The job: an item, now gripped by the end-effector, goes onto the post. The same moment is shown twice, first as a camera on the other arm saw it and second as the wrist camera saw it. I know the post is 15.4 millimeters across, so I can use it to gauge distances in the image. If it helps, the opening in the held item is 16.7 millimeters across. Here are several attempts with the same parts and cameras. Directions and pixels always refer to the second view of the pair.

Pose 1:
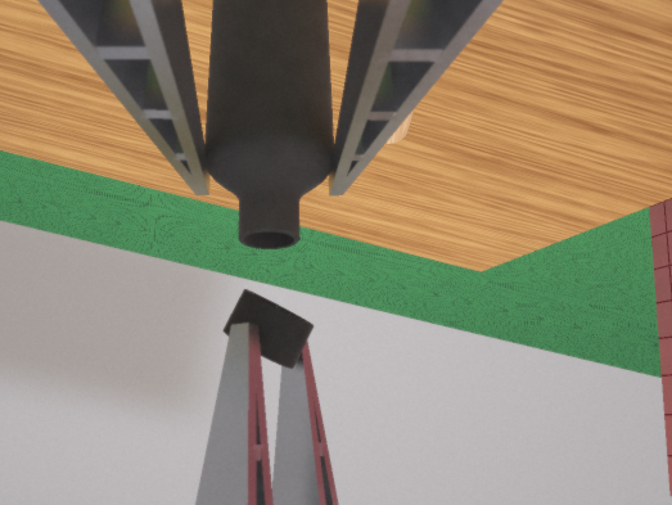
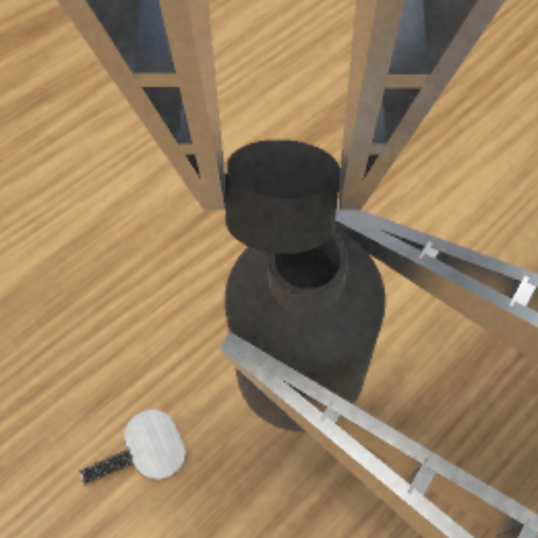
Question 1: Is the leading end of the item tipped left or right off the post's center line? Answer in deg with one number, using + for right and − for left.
-2
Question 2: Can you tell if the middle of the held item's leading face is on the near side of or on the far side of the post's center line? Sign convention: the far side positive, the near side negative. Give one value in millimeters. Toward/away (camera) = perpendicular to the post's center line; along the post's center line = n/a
0.1
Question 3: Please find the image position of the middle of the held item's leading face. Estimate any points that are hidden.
(280, 222)

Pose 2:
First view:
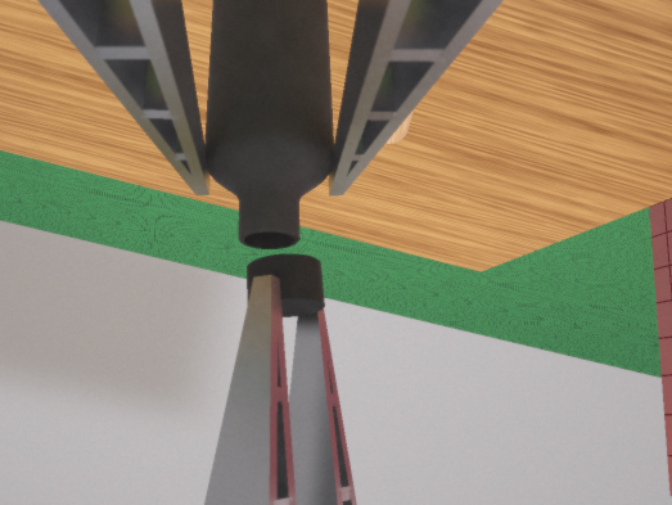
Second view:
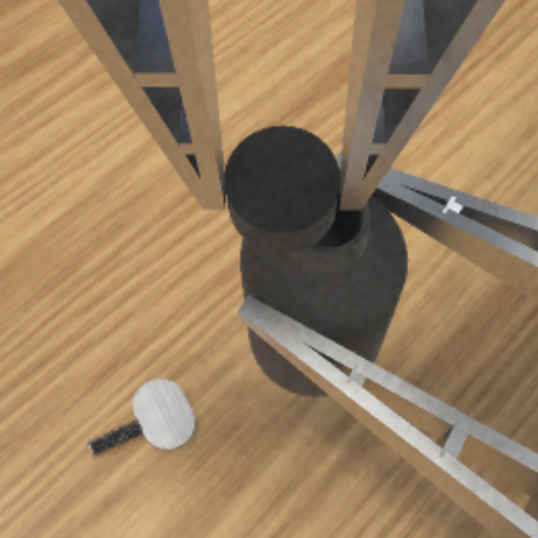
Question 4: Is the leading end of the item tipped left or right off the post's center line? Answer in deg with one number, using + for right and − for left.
0
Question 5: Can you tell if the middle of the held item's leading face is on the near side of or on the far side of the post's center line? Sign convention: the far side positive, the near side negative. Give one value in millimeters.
0.1
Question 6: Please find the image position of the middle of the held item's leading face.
(282, 202)

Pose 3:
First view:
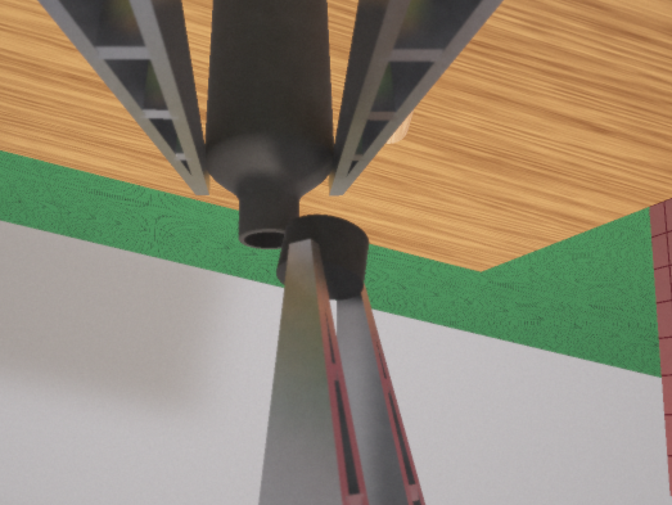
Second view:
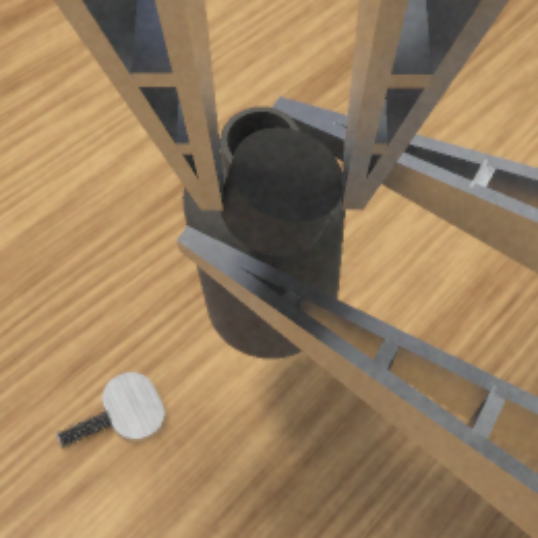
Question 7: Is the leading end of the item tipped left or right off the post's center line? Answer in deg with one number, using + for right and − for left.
-15
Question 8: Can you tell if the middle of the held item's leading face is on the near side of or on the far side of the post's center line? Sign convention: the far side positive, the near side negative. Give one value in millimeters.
-17.0
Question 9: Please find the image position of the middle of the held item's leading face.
(273, 209)

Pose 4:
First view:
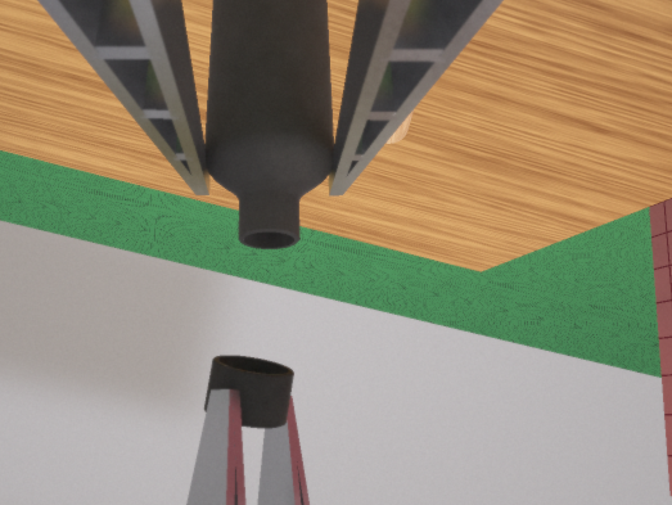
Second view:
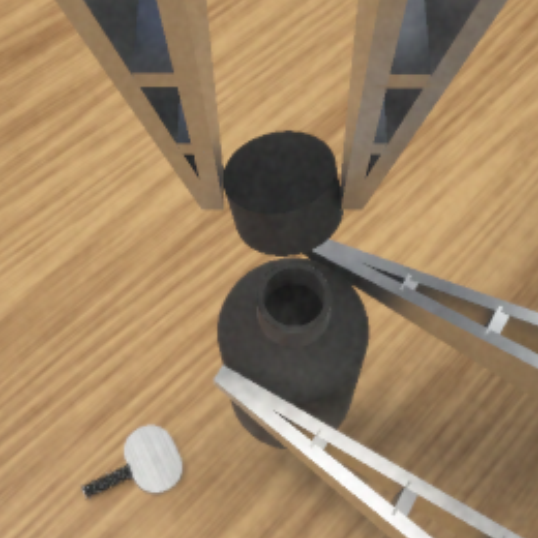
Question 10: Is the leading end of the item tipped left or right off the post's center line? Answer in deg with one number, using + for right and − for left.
10
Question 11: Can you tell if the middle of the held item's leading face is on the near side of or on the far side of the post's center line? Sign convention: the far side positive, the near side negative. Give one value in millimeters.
4.8
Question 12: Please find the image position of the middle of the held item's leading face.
(289, 214)

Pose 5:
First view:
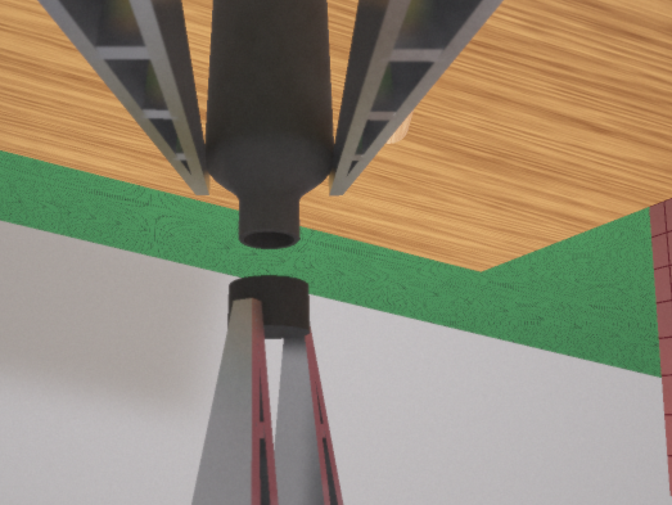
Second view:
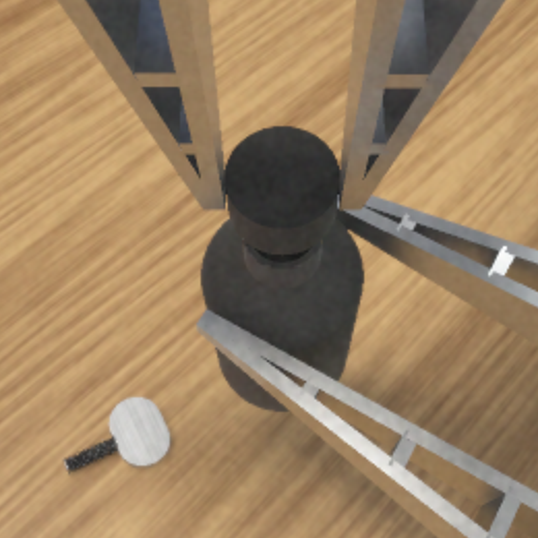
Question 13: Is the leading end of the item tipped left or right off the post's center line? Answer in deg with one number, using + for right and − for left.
0
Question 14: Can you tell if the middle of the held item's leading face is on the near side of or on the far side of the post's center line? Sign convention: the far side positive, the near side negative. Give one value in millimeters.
0.0
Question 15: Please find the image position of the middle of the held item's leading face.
(282, 205)

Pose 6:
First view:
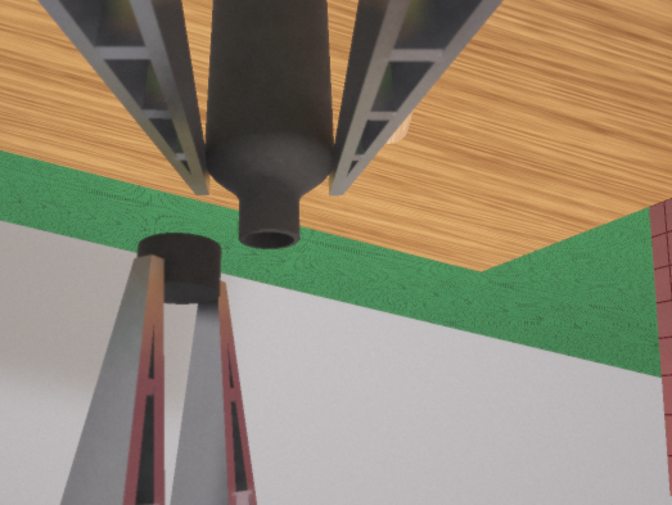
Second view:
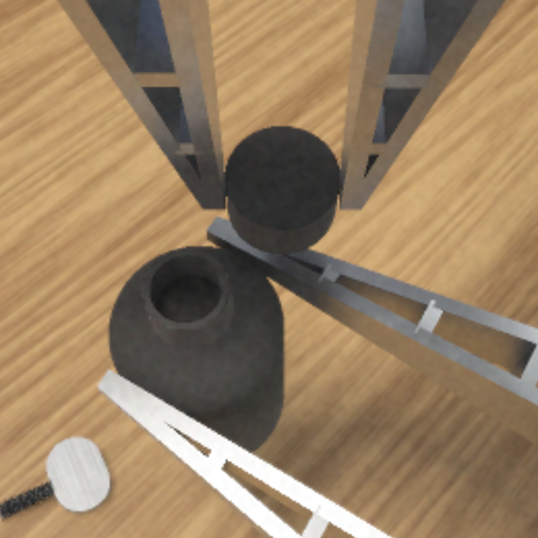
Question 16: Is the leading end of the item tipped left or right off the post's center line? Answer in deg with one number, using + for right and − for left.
-1
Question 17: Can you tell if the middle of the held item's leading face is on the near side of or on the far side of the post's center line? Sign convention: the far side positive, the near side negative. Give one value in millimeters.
11.9
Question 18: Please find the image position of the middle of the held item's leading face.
(281, 204)
